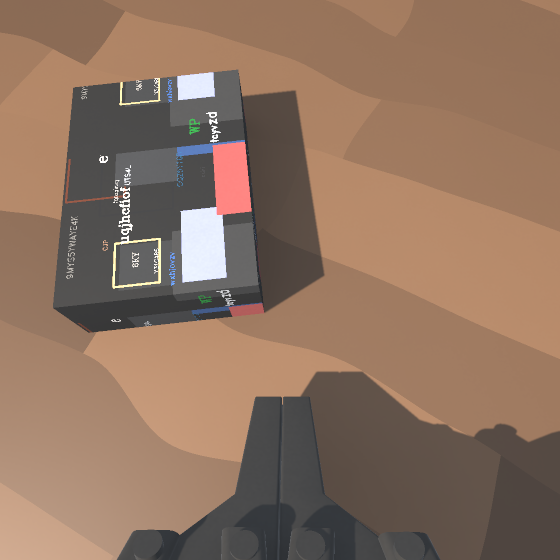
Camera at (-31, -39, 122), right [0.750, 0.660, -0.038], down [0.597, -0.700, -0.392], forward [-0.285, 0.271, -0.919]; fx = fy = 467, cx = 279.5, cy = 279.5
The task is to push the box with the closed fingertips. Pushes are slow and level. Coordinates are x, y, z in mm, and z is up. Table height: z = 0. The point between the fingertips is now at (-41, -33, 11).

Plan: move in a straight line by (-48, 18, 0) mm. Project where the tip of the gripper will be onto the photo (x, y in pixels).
(193, 246)

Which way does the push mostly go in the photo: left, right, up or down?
up

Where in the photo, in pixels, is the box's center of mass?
(165, 196)

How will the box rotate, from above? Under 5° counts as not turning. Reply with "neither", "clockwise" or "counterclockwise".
neither
